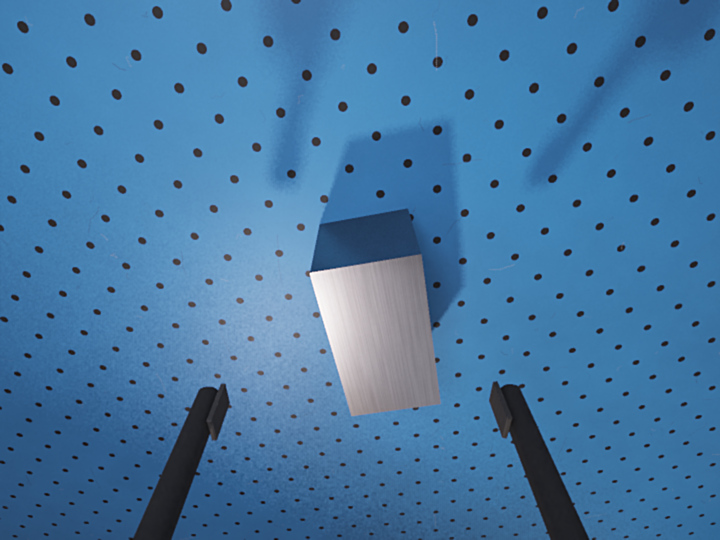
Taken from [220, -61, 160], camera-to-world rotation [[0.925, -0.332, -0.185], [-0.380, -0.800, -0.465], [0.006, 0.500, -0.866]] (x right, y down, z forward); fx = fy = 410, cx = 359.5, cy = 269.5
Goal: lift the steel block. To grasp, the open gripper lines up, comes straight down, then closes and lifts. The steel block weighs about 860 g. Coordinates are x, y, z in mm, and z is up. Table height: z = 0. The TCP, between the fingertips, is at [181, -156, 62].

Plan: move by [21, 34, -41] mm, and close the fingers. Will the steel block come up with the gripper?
No

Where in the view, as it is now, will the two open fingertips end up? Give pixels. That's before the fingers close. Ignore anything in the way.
[257, 231] and [492, 229]

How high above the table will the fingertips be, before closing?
21 mm
